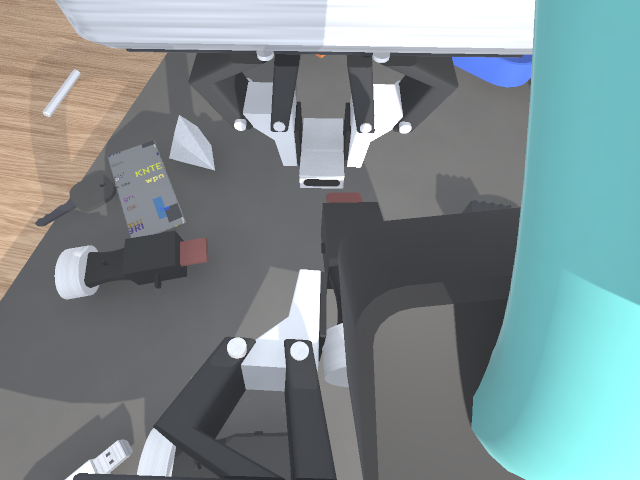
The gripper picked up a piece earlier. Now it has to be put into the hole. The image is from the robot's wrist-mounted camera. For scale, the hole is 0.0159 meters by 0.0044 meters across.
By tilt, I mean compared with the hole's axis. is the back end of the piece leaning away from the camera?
no
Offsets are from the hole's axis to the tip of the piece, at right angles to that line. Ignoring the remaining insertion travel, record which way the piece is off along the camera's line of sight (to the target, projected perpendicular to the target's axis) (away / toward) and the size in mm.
Away, 2 mm
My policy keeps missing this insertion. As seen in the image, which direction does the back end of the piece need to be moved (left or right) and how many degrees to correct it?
Left, 5.9 degrees
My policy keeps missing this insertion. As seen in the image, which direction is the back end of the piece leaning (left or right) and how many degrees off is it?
Right, 5.9 degrees
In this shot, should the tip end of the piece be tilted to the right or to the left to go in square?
It should be tilted to the right.
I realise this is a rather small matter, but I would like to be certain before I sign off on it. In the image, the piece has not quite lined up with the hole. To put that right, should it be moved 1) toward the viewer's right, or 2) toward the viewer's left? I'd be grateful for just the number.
2
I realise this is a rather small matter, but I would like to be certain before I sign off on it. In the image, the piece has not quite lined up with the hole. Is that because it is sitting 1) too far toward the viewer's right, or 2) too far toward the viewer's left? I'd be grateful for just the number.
1
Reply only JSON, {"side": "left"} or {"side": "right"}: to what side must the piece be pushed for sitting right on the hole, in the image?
{"side": "left"}
